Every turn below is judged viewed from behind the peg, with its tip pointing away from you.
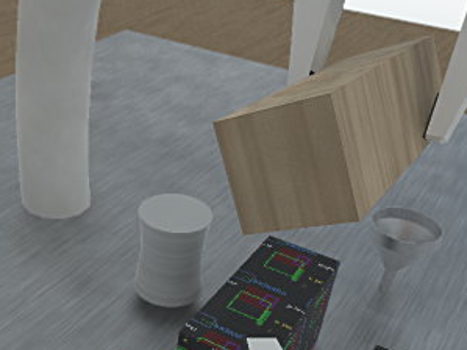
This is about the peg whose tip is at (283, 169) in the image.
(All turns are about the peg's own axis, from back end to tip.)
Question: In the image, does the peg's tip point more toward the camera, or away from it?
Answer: Toward

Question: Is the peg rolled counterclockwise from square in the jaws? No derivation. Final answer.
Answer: No
